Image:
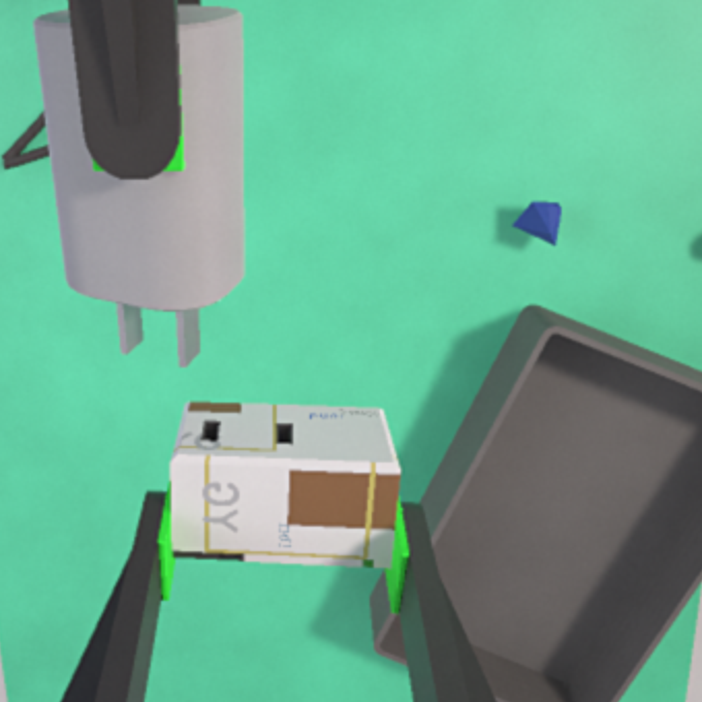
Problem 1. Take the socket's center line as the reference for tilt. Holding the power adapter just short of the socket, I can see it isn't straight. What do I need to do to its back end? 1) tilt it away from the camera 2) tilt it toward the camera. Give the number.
1

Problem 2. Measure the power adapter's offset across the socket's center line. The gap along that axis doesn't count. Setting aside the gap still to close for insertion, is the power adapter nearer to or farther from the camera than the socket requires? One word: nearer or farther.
farther

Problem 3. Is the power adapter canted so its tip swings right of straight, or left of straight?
Right

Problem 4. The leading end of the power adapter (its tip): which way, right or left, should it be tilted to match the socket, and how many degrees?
Left, 1.8°

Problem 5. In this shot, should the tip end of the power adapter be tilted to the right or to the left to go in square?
It should be tilted to the left.

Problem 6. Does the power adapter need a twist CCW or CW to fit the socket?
It needs a 21.5° twist CCW.

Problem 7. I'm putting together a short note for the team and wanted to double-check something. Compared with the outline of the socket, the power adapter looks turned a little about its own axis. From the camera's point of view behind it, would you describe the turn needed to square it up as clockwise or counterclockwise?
Counterclockwise

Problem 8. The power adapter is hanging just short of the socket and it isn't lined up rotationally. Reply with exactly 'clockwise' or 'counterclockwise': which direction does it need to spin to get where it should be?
counterclockwise

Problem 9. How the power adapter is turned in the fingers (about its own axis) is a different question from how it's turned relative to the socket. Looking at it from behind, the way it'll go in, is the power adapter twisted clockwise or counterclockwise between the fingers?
clockwise

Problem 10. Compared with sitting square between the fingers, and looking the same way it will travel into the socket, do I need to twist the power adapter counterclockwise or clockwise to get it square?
counterclockwise

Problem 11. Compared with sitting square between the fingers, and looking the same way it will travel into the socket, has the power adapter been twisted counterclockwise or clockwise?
clockwise

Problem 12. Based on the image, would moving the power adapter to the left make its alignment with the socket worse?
Yes

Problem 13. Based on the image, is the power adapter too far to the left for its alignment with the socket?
Yes

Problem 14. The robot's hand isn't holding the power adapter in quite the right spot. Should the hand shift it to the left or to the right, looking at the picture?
It should shift it to the right.
